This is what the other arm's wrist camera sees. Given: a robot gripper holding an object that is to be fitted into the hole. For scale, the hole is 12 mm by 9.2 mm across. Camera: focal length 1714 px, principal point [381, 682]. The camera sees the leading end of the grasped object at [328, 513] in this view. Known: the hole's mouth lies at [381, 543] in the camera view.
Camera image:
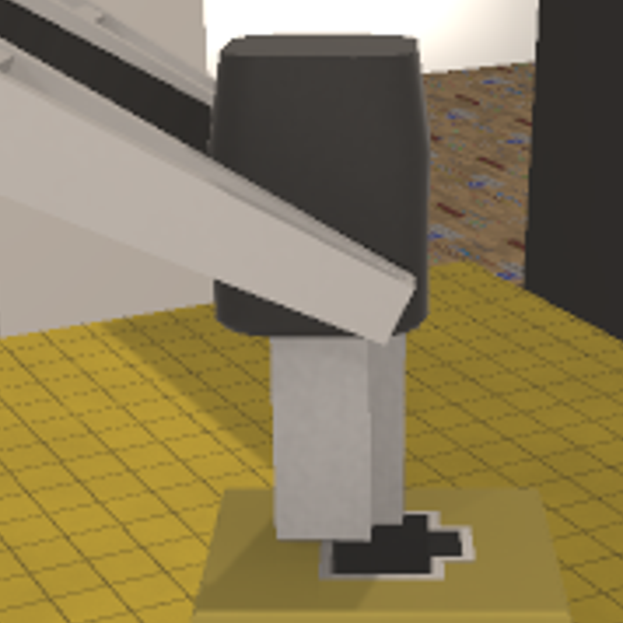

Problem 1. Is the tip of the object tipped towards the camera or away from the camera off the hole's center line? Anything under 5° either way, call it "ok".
ok

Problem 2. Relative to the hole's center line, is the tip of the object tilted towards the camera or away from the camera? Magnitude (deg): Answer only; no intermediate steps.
1° away

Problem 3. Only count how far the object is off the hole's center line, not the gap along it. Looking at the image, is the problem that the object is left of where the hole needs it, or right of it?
It's left of it.

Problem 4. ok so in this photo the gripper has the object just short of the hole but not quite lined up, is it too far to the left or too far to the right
too far to the left

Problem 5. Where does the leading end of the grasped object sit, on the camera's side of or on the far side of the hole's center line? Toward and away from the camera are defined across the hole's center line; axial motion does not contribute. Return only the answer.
Far side

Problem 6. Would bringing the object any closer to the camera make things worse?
No

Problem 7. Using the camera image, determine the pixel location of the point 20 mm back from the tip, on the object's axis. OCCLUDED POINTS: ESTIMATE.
[324, 235]

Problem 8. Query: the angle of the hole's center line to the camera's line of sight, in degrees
69

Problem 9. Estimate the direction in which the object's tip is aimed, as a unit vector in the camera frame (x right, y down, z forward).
[0.00, 0.90, 0.44]

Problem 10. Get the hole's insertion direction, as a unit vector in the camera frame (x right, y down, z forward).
[0.00, 0.90, 0.43]

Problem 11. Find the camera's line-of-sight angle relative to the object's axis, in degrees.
70

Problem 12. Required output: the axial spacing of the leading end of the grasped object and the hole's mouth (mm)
0.9

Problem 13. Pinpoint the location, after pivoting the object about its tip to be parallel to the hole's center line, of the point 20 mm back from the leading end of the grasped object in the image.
[324, 234]

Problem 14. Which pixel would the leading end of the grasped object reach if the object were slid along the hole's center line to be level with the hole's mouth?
[328, 526]

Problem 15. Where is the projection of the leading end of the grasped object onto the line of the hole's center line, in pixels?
[381, 531]

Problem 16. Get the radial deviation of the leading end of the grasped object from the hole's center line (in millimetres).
5.3
